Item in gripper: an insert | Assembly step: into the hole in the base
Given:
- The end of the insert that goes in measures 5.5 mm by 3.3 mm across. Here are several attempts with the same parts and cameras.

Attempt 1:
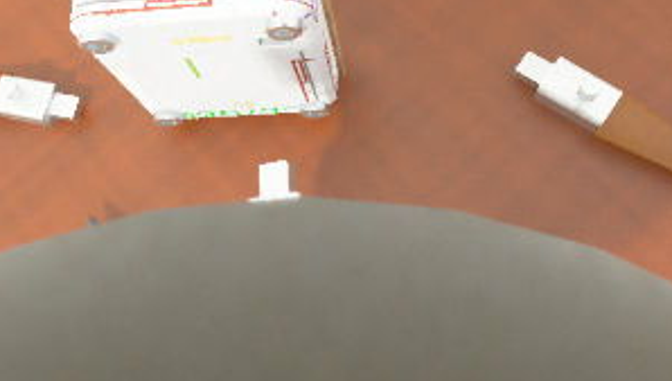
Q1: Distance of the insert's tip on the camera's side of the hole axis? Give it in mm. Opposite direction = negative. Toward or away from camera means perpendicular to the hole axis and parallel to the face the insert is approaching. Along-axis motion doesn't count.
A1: -3

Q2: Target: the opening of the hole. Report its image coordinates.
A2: [274, 42]

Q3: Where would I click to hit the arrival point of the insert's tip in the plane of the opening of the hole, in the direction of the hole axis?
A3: [277, 48]

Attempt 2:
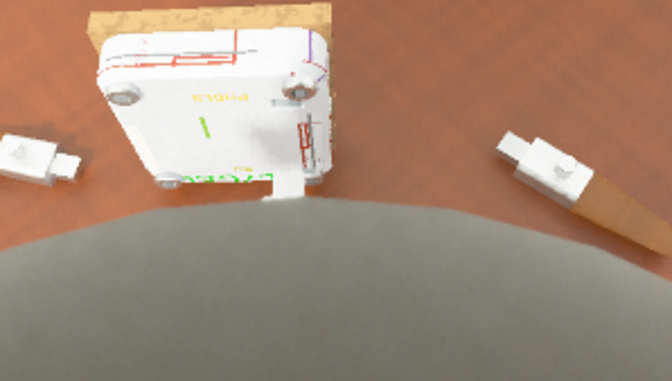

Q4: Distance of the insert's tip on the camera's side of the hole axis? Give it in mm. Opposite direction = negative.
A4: +3

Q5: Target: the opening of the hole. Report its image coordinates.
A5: [286, 104]

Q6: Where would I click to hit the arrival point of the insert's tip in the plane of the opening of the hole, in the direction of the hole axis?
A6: [289, 97]

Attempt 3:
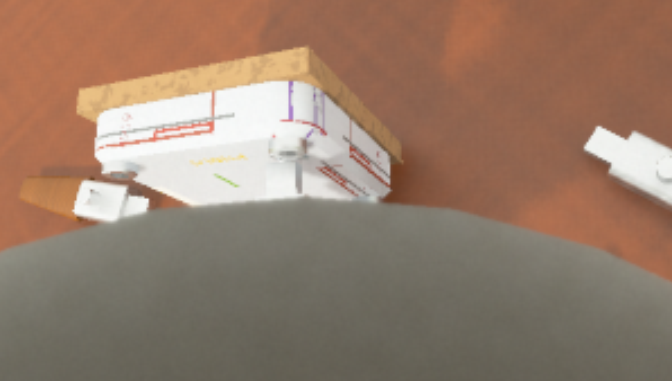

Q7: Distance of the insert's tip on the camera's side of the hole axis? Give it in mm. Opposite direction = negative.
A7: +2

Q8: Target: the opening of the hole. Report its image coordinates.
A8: [290, 156]

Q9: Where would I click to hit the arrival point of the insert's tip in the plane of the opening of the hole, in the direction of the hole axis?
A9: [284, 153]

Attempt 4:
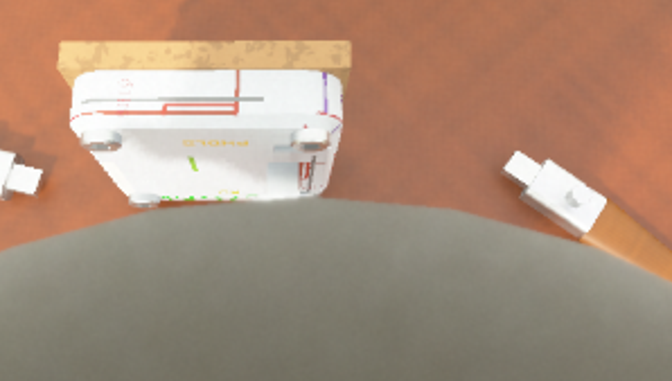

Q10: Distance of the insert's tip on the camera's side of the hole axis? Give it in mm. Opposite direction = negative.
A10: -3

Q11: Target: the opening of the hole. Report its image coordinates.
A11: [291, 148]

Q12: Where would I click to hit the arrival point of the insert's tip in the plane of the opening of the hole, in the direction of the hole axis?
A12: [282, 153]

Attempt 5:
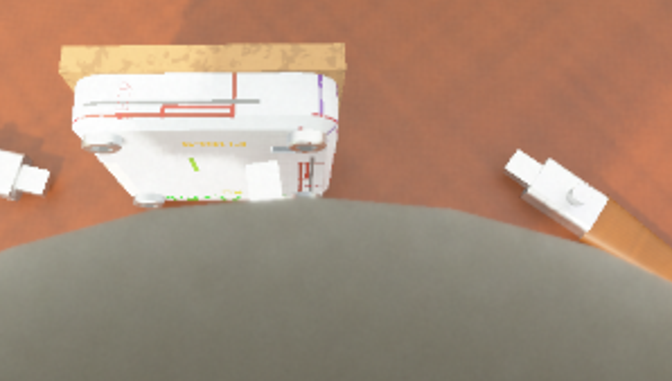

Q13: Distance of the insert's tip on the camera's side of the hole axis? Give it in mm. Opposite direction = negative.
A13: +3

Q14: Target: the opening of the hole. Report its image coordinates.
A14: [289, 149]

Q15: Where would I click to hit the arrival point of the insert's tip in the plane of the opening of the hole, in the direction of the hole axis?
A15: [261, 144]

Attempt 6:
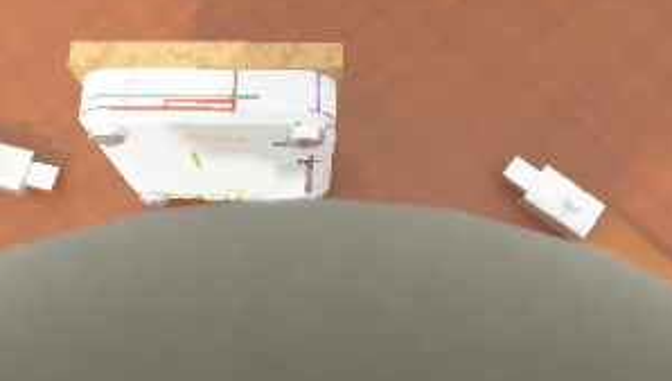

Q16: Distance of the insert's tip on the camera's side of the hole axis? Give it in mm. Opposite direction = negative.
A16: 0

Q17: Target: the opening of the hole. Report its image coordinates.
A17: [288, 146]

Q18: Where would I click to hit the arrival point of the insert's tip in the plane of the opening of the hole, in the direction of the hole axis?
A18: [294, 145]

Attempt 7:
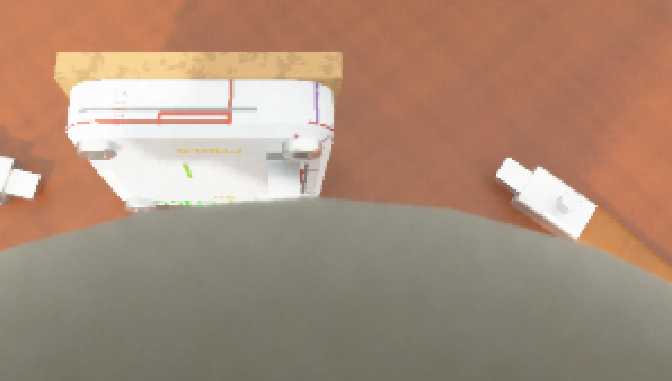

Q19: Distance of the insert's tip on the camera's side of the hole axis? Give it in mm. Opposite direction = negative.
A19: 0

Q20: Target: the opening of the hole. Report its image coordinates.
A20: [283, 156]

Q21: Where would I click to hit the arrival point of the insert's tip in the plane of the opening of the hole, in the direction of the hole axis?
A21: [283, 156]

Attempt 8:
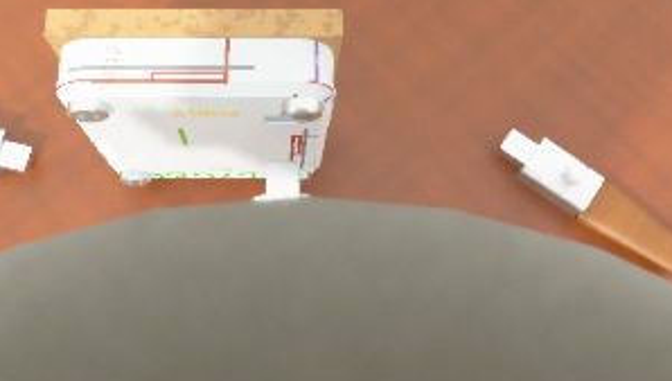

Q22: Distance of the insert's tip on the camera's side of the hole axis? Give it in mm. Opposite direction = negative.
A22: -6

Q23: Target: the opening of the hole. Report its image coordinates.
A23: [282, 120]

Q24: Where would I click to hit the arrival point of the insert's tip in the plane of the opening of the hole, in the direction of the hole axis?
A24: [281, 131]
